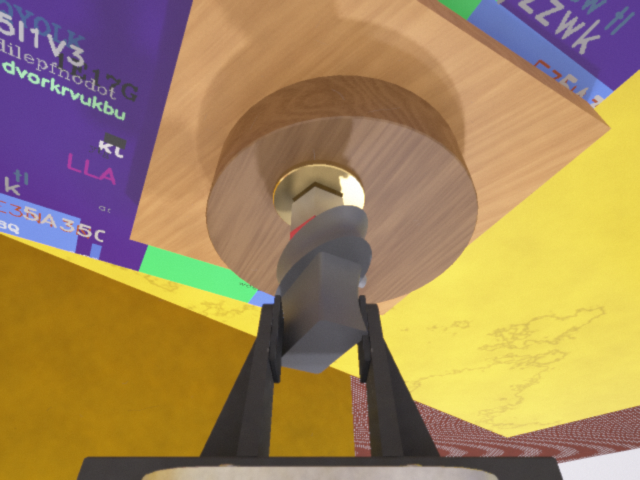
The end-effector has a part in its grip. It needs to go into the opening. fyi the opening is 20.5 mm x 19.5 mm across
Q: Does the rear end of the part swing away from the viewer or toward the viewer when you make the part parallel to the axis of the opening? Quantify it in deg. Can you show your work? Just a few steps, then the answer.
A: If it were straight, the part would be seen about 43° from end-on
It's seen about 43° from end-on
Its rear end leans 43 - 43 = 0°
=> 0°

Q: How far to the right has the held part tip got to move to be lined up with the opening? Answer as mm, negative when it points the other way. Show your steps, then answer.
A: Tip at [318, 206], opening at [318, 202]
Gap along the axis ≈ 2.3 mm
Pushed straight in, it lands at [318, 202]
Its miss has a component of 0.2 px to the left
Scale that way ≈ 2.52 px/mm
Offset = 0.2 / 2.52 = 0.1 mm
=> 0.1

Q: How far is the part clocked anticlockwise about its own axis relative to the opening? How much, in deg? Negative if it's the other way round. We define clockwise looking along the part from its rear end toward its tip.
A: 0

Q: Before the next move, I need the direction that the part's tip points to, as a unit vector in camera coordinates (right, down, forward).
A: [-0.01, -0.74, 0.67]

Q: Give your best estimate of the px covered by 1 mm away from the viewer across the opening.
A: 1.9

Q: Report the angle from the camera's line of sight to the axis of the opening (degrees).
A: 42°

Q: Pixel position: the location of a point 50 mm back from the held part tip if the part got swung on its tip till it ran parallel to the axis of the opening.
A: [318, 316]

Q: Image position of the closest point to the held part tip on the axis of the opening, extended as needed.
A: [318, 206]
